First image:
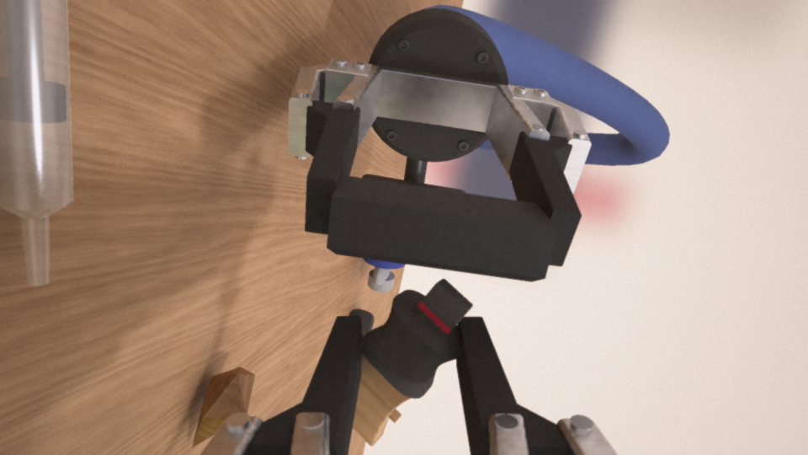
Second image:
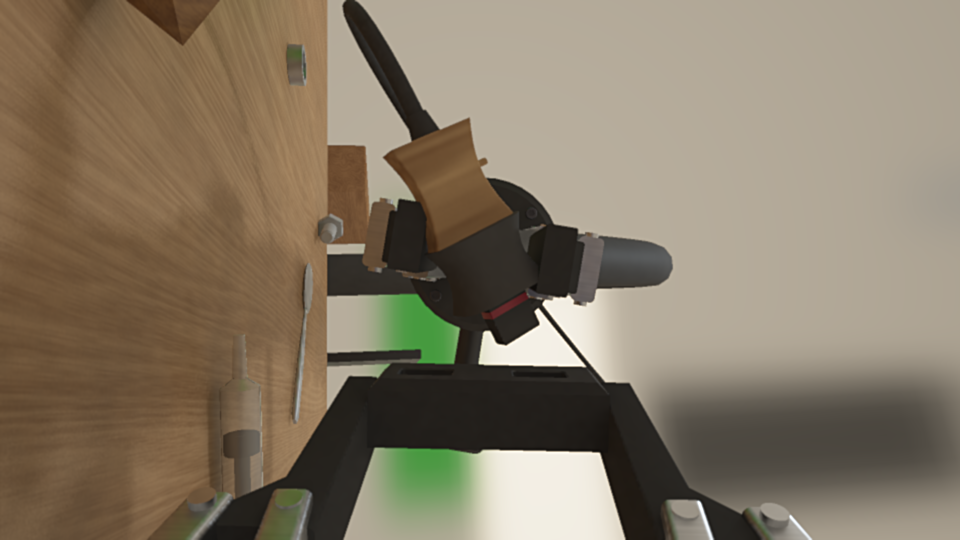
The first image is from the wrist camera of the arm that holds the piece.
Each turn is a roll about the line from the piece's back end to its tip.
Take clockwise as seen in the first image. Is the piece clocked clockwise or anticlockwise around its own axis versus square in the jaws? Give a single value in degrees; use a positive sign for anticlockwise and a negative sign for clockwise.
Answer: -29
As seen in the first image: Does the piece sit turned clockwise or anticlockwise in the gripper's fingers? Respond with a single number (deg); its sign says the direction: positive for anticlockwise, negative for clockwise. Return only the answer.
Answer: -29
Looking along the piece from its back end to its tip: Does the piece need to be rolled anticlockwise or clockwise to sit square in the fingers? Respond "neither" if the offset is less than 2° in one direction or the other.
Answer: Clockwise
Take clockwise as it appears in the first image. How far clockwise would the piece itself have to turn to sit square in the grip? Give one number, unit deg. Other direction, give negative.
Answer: -29
